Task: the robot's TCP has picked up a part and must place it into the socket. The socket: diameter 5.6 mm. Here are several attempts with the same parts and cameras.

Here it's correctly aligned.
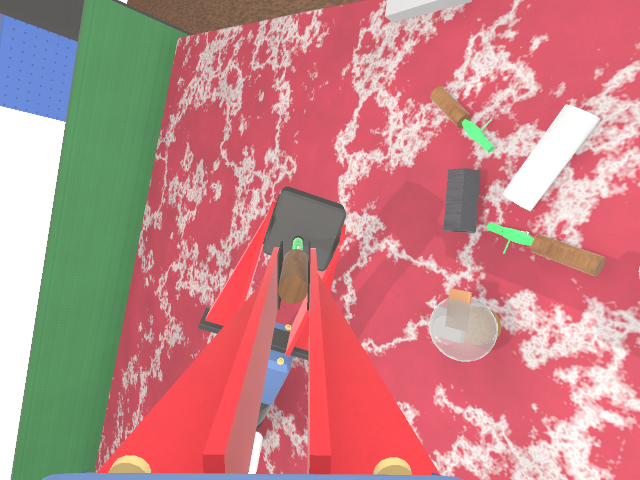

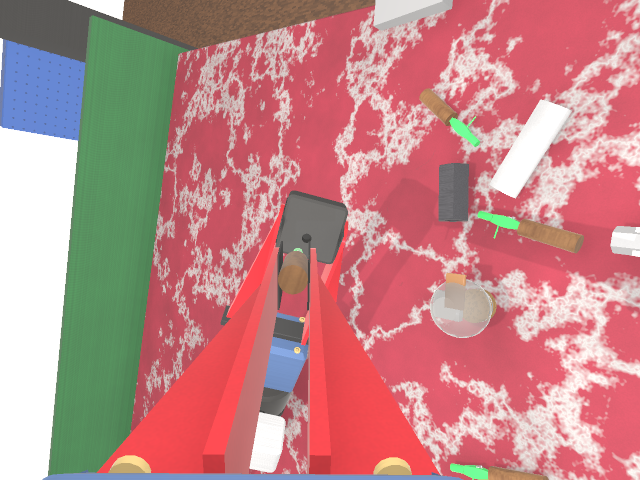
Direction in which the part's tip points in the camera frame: [-0.03, -0.13, 0.99]

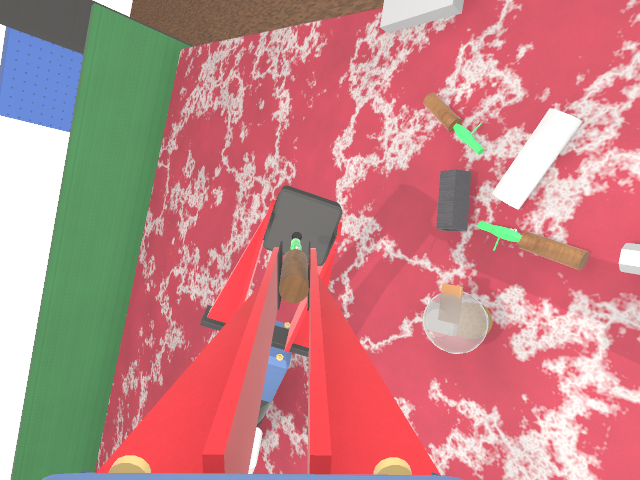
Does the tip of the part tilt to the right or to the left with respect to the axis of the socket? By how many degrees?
1° left
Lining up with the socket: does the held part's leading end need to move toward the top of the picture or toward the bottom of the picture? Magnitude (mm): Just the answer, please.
0 mm
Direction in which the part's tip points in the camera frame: [-0.05, -0.27, 0.96]

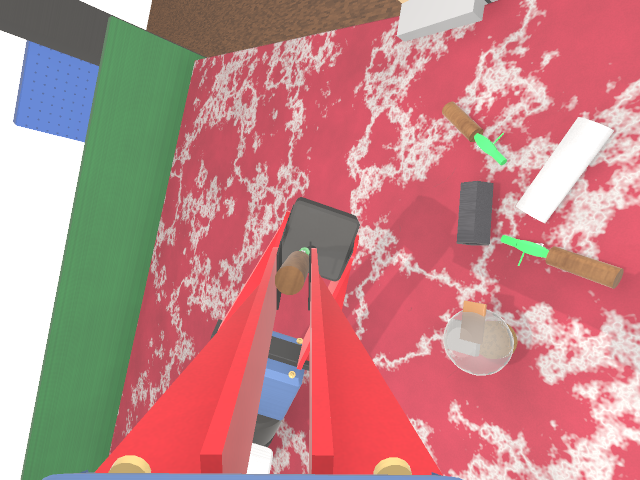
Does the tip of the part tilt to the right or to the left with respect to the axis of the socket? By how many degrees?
3° right
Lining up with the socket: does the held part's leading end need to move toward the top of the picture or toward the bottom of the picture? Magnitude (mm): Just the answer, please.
0 mm
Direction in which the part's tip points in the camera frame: [0.05, -0.14, 0.99]
